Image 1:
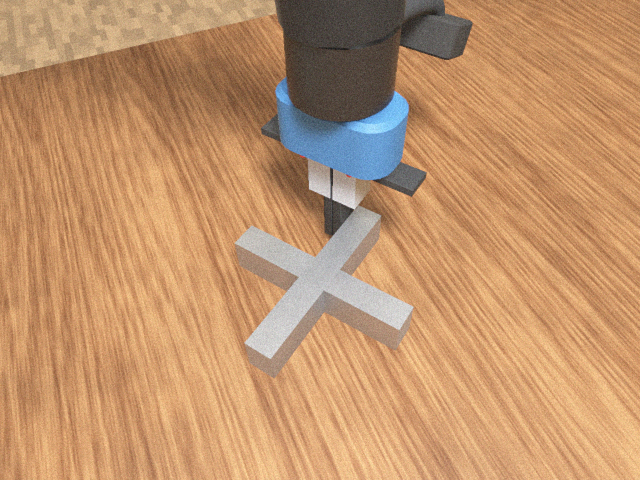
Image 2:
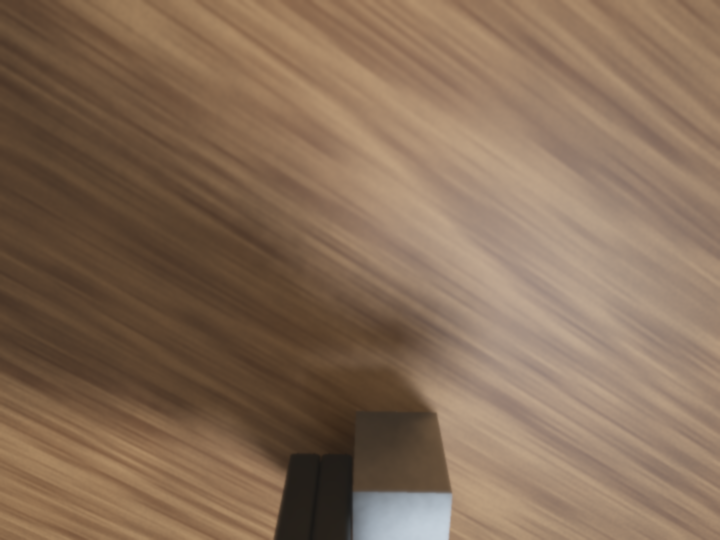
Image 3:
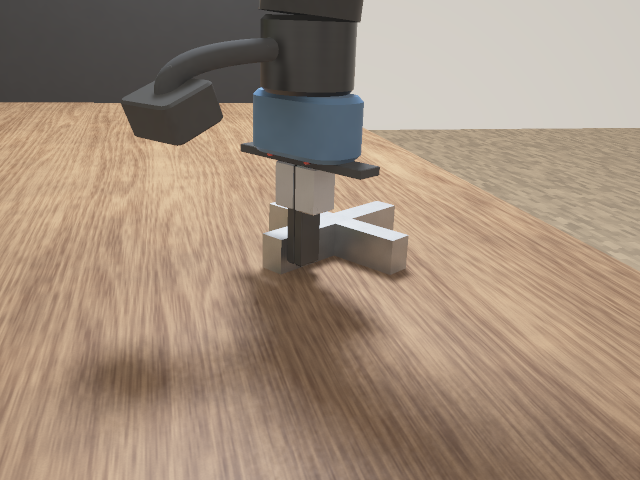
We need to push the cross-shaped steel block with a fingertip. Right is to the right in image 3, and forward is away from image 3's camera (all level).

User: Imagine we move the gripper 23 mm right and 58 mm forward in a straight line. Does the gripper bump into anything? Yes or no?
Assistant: Yes
